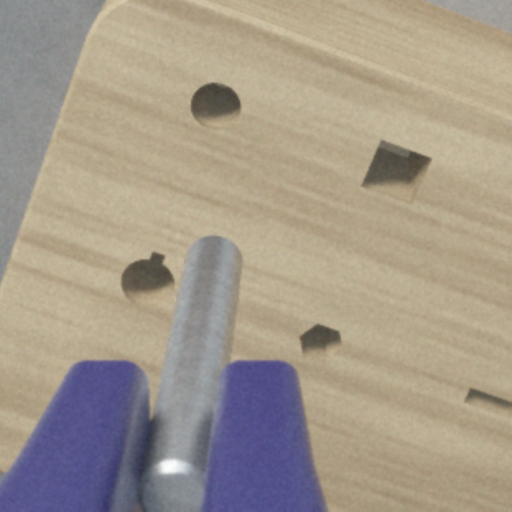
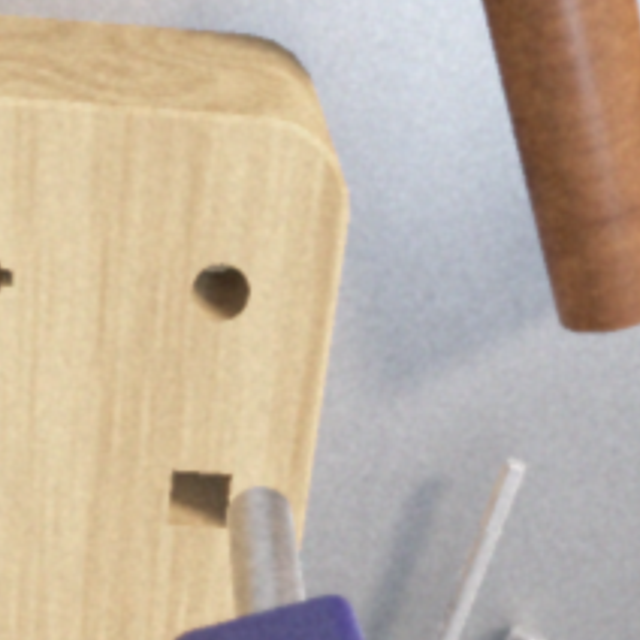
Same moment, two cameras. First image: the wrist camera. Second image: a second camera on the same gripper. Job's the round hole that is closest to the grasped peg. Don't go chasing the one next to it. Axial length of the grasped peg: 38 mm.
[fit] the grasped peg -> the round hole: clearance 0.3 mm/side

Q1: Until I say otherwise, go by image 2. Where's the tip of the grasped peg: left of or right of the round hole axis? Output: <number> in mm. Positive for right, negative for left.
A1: 1.4
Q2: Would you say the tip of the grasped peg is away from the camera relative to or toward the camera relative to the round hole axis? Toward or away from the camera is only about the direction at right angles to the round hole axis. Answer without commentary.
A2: Away
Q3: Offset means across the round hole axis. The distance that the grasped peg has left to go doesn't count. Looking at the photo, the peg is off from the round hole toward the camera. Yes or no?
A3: No
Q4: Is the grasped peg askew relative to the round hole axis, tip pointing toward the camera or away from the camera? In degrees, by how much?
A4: Toward, 1°
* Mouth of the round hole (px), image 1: (215, 106)
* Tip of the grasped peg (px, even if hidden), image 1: (214, 259)
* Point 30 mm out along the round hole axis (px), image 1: (189, 209)
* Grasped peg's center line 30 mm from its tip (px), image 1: (184, 436)
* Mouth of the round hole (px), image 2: (220, 292)
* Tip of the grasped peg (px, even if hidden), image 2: (258, 512)
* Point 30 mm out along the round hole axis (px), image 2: (232, 411)
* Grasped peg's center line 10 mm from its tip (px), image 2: (265, 572)
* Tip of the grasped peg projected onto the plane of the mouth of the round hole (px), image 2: (237, 325)
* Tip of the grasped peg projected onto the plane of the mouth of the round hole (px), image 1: (246, 100)
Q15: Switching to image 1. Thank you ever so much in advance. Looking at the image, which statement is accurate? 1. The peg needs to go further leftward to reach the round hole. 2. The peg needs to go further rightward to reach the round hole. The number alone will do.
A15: 1
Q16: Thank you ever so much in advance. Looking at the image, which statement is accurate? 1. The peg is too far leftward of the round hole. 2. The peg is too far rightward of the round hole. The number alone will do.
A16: 2
